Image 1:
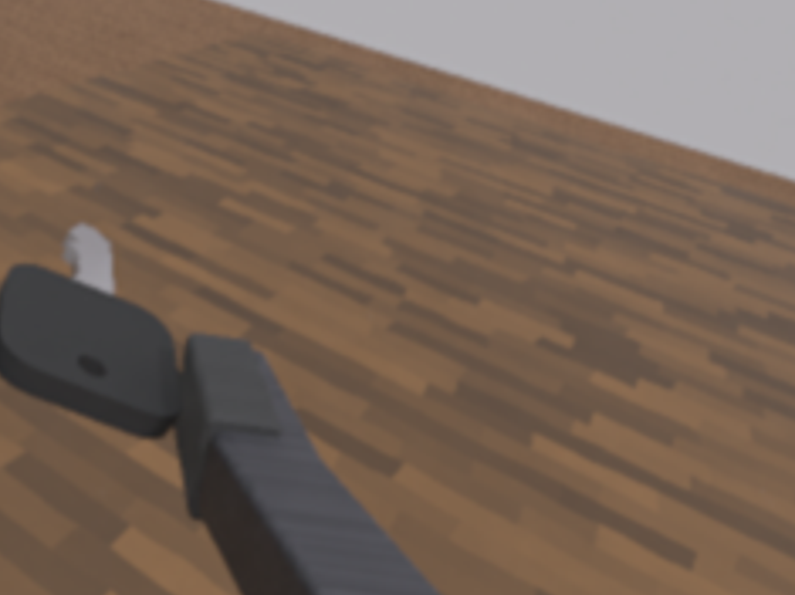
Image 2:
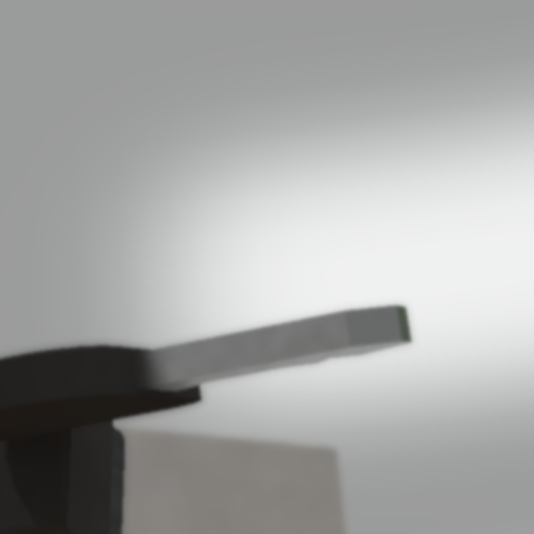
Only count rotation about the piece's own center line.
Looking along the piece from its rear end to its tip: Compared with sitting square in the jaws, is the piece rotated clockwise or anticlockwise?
clockwise

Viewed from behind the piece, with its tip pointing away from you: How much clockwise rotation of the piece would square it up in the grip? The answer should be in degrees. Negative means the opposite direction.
-16
